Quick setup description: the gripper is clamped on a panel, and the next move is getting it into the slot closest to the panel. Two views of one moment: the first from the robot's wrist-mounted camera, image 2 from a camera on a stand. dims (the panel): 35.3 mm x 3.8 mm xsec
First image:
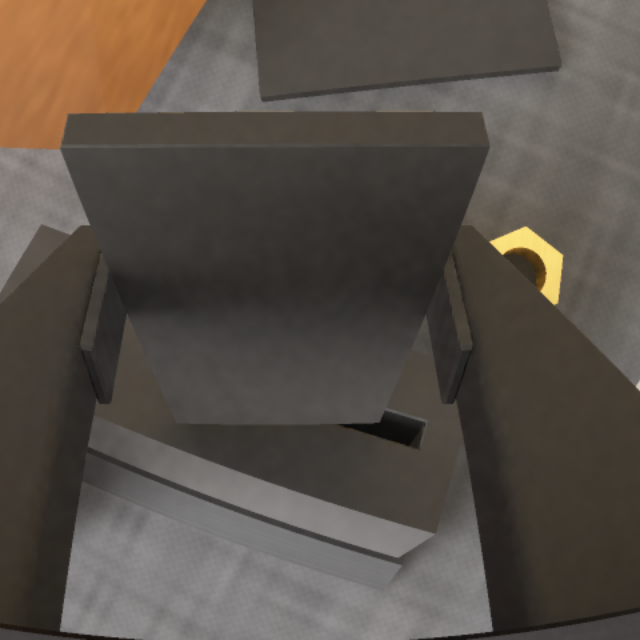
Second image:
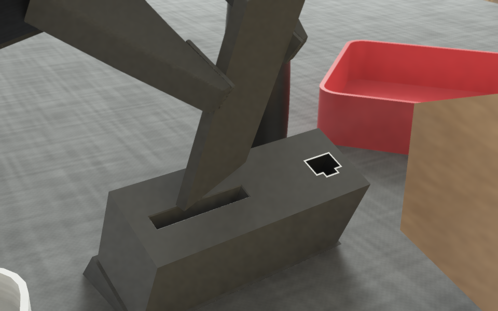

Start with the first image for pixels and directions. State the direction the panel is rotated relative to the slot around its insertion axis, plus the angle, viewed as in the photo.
counterclockwise, 19.7°

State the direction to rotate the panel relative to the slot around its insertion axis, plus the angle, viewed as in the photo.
clockwise, 19.7°

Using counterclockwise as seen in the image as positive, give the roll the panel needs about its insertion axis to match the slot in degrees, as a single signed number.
-19.7

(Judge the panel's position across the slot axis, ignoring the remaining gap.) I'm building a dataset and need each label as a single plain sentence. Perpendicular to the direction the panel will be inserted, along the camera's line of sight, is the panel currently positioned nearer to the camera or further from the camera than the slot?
It is positioned nearer to the camera.

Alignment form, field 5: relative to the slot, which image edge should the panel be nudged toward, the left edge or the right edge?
Right edge
